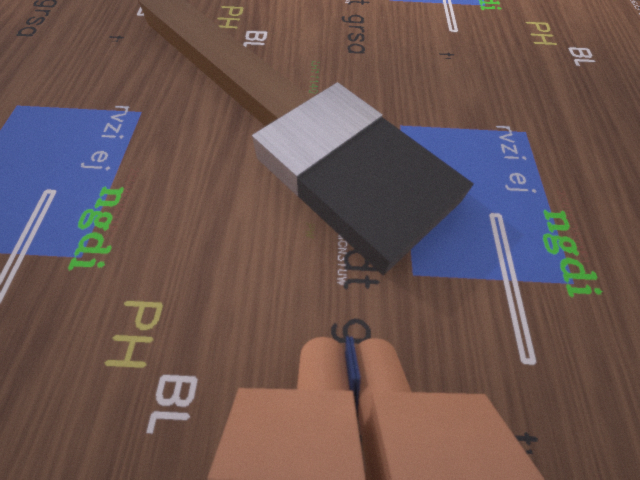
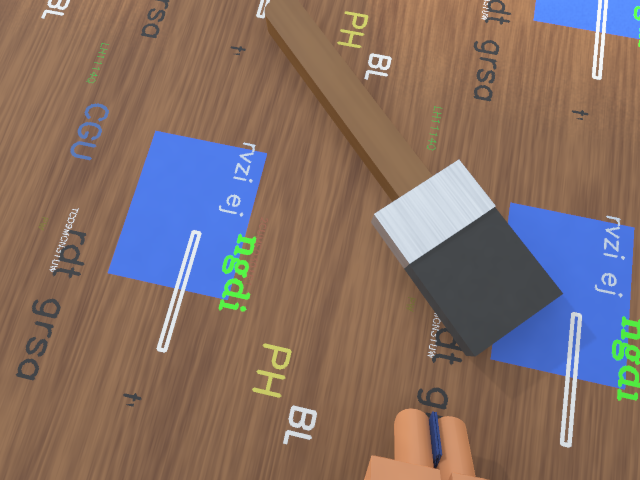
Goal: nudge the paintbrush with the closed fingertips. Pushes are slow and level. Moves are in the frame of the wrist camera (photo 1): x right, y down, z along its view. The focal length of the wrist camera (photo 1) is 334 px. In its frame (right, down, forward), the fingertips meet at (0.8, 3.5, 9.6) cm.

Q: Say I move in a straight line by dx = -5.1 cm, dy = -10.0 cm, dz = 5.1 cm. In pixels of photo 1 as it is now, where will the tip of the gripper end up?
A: (221, 91)

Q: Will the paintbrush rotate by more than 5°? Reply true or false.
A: false

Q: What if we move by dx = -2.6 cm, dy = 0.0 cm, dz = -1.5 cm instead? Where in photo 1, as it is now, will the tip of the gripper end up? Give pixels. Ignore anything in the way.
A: (245, 383)

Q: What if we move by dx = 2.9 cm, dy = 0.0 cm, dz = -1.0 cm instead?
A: (465, 375)
